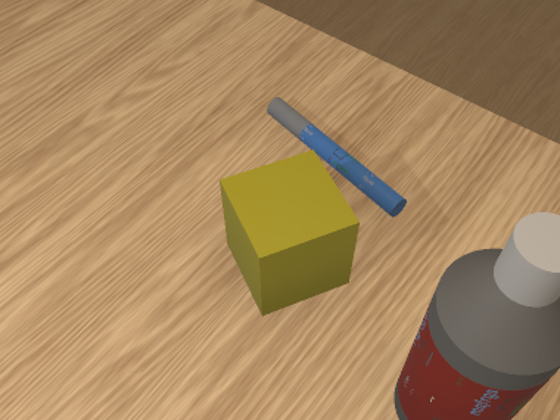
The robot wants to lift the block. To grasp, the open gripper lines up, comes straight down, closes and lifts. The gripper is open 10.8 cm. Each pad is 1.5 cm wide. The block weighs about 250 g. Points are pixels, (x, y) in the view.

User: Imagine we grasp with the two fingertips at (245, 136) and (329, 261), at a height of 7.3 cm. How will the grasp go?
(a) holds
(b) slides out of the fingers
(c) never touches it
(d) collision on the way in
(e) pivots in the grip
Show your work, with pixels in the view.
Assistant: Way in: clear.
Between the pads: nothing. They close 0.6 cm short of it.
Answer: c
